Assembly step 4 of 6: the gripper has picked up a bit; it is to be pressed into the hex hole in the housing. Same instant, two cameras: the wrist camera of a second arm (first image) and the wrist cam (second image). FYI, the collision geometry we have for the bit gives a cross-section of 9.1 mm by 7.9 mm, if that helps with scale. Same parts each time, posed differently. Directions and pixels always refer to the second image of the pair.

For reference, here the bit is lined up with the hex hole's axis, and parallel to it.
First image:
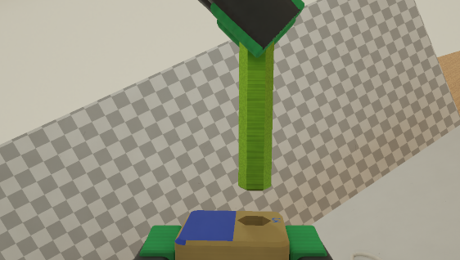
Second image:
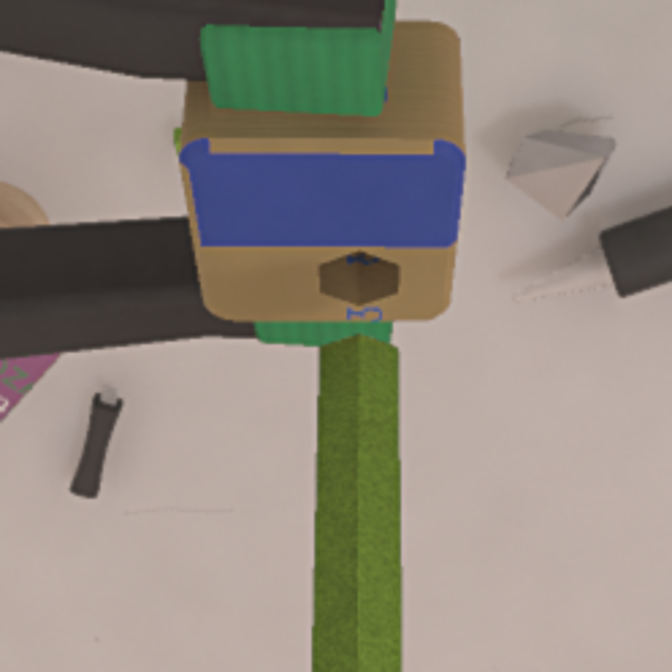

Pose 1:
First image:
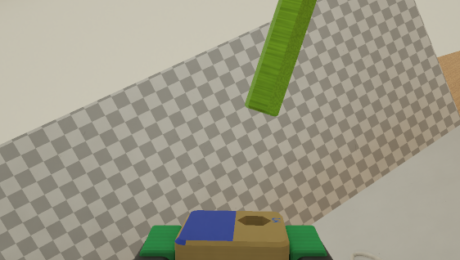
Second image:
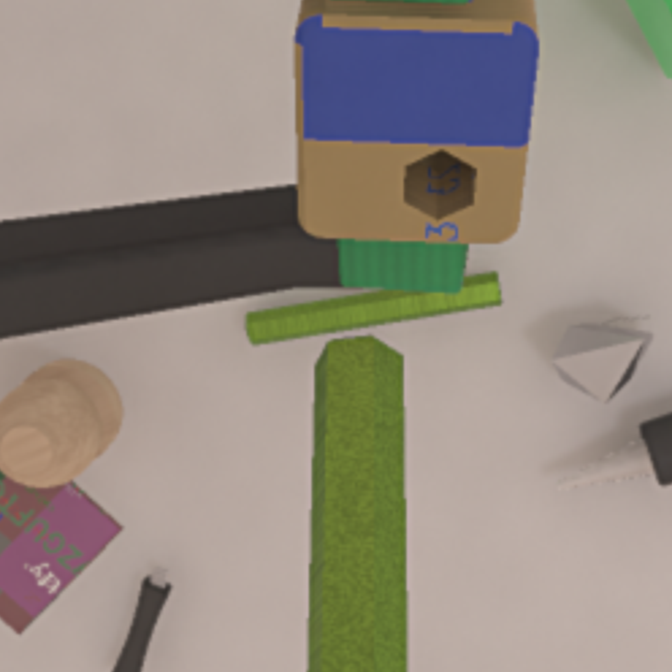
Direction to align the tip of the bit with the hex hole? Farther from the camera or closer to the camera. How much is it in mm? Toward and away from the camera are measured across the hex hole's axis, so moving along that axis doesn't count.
Closer, 1.1 mm

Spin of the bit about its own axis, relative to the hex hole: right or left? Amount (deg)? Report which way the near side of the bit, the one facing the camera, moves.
Right, 18°

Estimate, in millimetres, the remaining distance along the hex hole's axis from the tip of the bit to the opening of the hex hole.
30.8 mm

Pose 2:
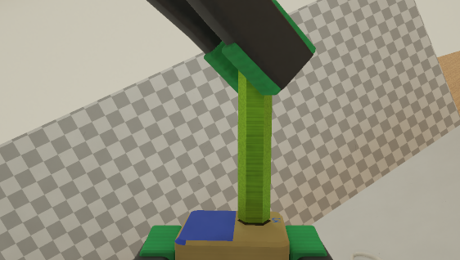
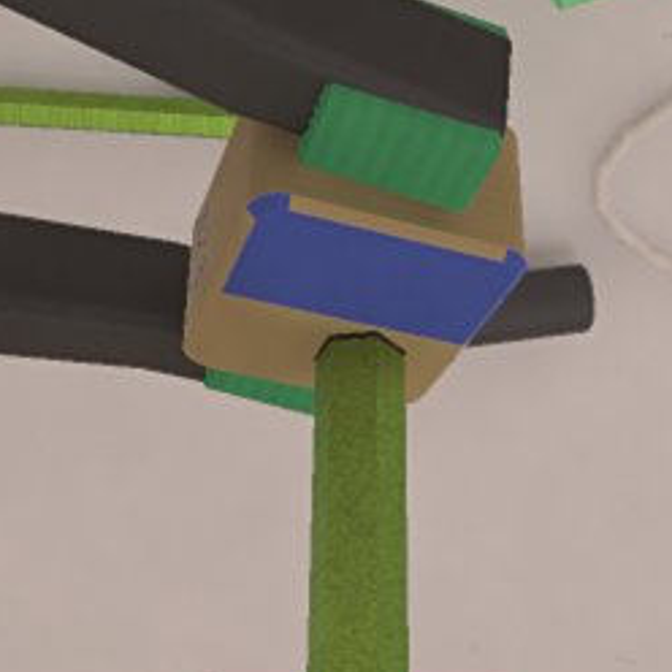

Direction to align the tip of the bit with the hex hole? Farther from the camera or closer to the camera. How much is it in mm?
Farther, 0.1 mm

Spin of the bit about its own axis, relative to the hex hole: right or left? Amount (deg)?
0°

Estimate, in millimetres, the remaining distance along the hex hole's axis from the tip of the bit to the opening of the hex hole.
0.2 mm

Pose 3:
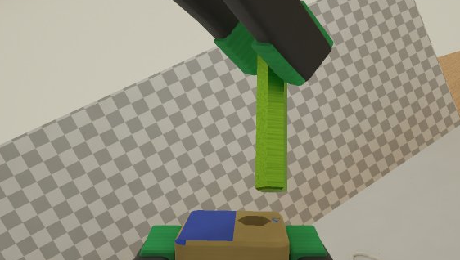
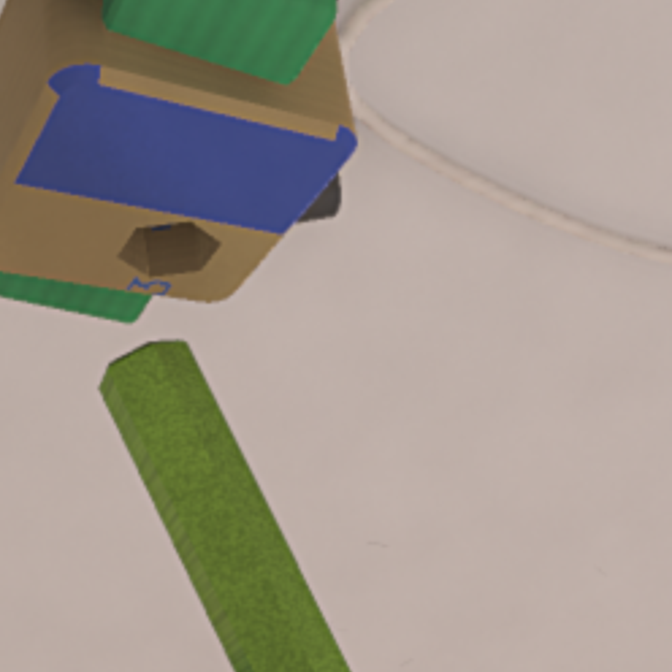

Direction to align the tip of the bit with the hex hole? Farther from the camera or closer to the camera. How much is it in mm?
Closer, 3.3 mm

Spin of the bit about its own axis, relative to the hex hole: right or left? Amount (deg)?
Left, 12°

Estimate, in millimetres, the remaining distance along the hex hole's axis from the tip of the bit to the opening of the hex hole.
9.2 mm
